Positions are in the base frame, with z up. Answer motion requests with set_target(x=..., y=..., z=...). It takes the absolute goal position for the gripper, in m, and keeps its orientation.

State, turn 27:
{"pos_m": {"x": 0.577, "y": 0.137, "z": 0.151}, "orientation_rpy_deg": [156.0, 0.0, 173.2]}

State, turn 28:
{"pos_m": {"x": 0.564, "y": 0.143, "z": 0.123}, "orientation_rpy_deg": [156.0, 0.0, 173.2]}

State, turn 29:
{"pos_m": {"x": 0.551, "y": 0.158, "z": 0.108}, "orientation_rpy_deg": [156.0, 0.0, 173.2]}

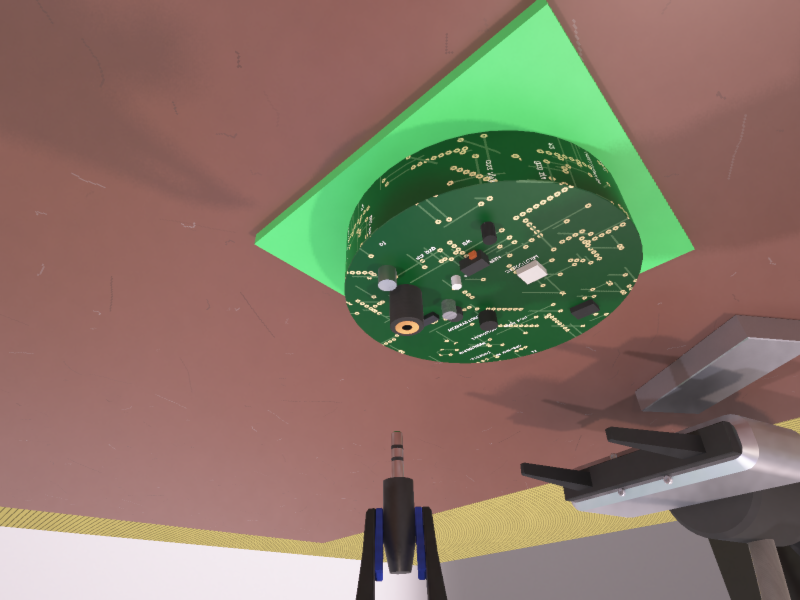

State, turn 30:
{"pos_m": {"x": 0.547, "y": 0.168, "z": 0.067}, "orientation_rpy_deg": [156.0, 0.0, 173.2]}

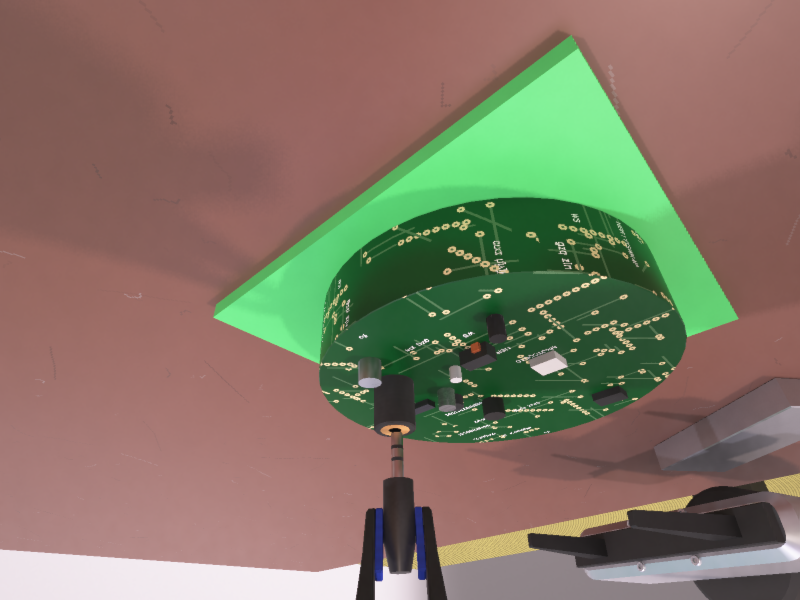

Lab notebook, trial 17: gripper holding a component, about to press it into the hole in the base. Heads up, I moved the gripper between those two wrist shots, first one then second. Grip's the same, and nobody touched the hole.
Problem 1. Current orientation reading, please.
[156.0, 0.0, 173.2]
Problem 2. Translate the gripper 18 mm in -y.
set_target(x=0.547, y=0.150, z=0.067)
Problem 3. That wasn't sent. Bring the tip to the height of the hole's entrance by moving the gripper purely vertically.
set_target(x=0.547, y=0.168, z=0.067)
